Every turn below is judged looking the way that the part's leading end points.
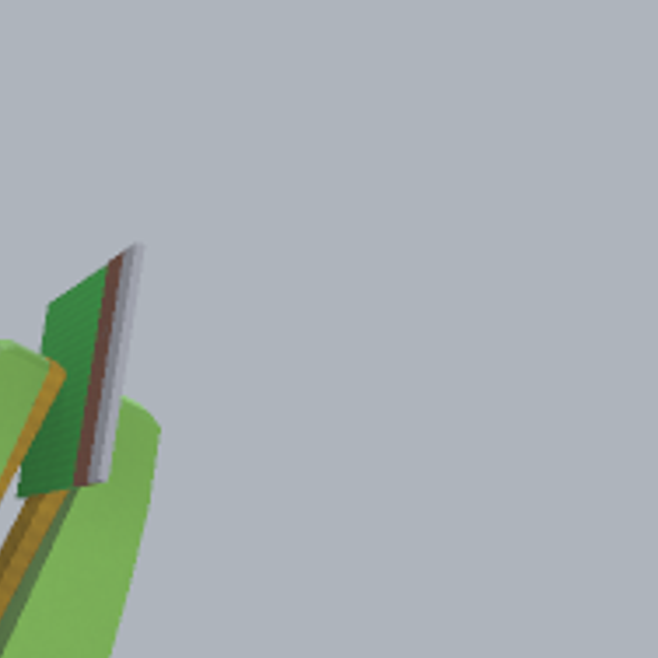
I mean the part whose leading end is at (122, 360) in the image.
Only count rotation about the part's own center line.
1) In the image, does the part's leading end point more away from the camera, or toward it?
toward
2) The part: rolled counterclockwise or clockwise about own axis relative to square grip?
clockwise
